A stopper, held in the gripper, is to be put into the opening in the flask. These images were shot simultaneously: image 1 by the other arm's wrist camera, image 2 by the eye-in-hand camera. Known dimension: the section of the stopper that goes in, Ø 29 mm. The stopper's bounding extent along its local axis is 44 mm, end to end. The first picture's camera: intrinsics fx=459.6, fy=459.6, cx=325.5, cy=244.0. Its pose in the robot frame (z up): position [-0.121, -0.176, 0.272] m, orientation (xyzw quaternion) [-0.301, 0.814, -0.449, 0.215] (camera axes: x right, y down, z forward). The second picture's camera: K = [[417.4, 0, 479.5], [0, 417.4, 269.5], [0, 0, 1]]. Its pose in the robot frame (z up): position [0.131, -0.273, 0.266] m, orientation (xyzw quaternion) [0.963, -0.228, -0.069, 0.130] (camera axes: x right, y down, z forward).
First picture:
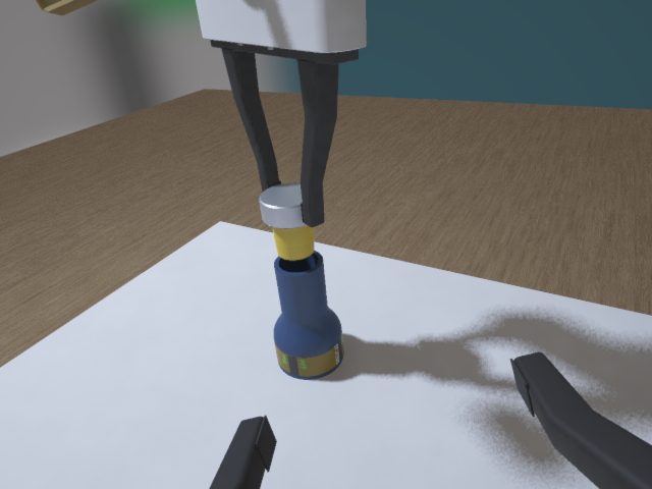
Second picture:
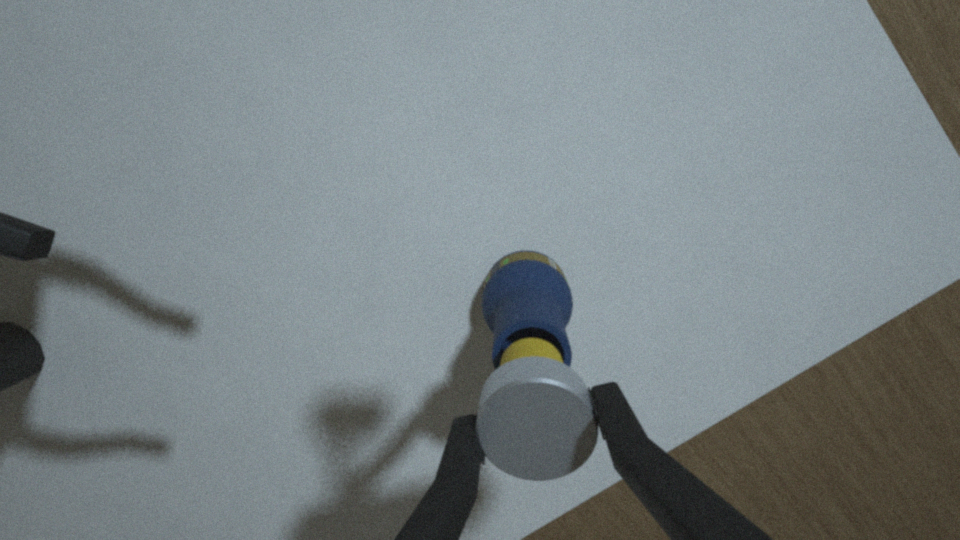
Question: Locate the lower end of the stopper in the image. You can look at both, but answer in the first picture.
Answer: (295, 250)

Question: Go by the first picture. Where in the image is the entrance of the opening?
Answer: (298, 261)

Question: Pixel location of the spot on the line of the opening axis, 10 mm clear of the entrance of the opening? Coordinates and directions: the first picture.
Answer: (297, 249)

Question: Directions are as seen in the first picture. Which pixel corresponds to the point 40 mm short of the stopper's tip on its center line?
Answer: (289, 199)

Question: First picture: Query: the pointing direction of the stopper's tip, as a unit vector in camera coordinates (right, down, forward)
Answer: [0.07, 0.86, 0.51]

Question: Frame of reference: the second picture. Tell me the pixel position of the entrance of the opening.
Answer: (531, 356)

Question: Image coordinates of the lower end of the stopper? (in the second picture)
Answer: (531, 366)

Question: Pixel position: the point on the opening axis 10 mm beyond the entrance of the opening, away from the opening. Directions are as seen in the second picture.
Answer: (532, 367)

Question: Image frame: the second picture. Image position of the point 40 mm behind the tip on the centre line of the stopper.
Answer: (536, 425)

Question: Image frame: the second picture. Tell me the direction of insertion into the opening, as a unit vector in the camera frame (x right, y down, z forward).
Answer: [0.07, -0.28, 0.96]

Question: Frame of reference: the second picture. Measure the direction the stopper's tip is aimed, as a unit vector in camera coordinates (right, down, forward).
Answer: [0.08, -0.29, 0.95]

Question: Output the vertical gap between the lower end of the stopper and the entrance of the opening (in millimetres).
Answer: 10 mm

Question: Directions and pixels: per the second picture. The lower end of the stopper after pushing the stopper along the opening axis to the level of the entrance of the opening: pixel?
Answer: (530, 354)

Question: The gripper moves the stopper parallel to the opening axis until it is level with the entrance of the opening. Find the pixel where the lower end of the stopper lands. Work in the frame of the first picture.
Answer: (297, 262)

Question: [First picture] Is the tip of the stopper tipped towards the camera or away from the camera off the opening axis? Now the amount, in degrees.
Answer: 0°

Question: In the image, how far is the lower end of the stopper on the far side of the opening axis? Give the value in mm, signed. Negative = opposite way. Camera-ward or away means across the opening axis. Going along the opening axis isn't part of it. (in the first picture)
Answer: -1
